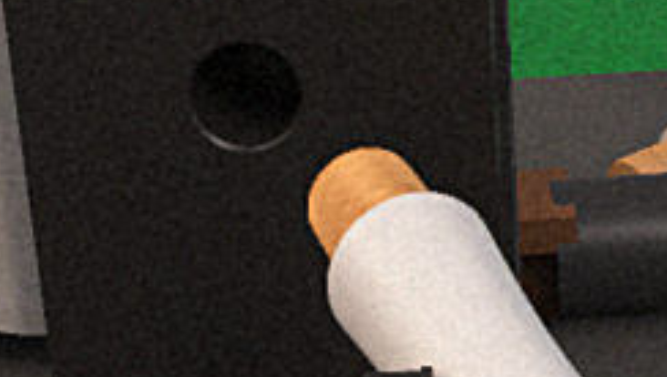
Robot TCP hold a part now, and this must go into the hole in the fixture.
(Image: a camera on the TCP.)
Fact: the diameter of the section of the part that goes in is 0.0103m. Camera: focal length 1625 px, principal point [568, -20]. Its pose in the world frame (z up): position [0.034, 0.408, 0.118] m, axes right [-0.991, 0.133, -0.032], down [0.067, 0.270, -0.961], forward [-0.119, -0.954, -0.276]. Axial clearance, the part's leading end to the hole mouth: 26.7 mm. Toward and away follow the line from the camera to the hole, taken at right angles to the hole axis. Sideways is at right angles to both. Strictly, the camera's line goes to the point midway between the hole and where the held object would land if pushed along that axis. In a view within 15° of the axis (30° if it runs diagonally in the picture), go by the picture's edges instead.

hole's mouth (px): [244, 97]
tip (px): [362, 199]
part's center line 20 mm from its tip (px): [428, 296]
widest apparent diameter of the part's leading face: 109 px
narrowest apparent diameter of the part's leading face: 94 px
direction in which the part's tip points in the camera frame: [-0.38, -0.27, 0.88]
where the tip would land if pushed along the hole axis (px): [386, 98]
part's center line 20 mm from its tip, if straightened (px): [338, 300]
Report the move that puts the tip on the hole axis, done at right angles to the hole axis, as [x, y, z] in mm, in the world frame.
[14.9, -1.6, 0.8]
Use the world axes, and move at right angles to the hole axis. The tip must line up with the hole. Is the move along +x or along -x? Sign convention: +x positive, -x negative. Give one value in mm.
14.9
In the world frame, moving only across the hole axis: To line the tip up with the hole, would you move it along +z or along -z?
+z
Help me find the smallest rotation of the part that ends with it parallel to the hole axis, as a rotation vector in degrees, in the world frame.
[2, 0, -21]
